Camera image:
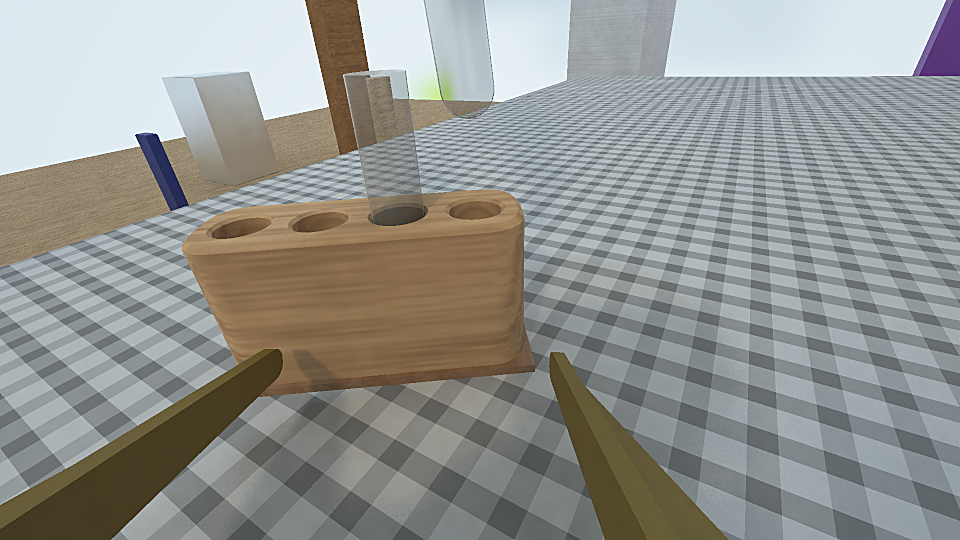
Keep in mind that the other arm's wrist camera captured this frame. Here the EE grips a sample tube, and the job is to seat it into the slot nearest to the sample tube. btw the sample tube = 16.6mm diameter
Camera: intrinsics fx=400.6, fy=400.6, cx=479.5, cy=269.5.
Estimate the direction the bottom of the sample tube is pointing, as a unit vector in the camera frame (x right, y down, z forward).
[0.15, 0.88, 0.45]

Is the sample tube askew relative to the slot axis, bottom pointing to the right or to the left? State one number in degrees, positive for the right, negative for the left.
6

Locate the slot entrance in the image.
[475, 207]

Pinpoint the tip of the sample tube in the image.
[471, 118]

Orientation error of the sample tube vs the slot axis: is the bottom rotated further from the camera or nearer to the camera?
nearer

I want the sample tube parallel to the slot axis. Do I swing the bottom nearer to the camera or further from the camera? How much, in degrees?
further, 3°

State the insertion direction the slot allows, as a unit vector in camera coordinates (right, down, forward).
[0.05, 0.86, 0.51]

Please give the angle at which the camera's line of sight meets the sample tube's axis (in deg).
84°

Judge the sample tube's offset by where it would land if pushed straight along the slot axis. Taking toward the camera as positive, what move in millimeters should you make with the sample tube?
10 mm

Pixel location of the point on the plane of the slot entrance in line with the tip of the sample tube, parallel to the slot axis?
[476, 196]

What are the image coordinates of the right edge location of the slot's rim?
[501, 206]
